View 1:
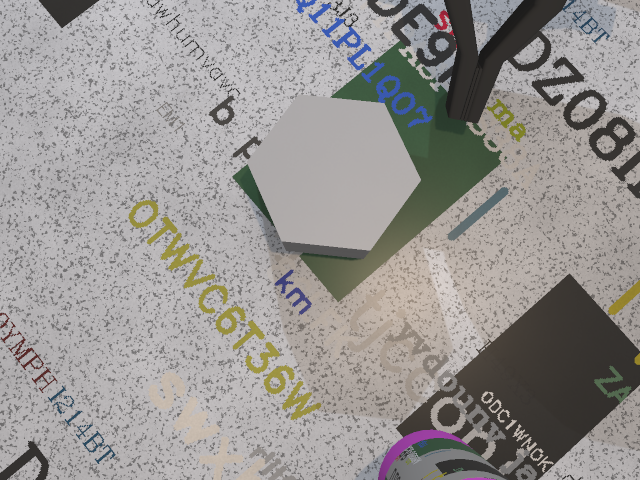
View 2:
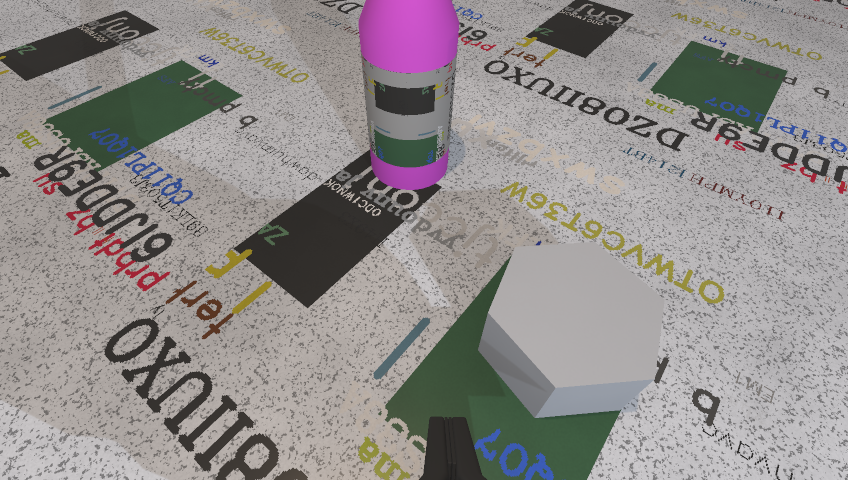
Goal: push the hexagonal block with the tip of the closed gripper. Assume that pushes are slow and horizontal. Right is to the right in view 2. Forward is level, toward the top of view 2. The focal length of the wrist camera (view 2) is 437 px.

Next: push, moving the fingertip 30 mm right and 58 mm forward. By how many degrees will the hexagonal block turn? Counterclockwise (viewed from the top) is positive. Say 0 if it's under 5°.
-37
